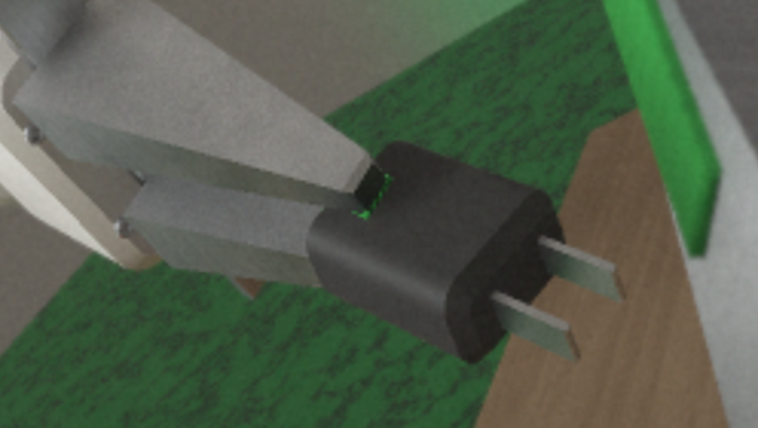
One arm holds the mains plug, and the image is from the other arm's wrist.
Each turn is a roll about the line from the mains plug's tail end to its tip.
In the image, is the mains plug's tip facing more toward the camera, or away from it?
Toward

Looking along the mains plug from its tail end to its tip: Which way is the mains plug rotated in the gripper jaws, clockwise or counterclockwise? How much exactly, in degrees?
Counterclockwise, 16°
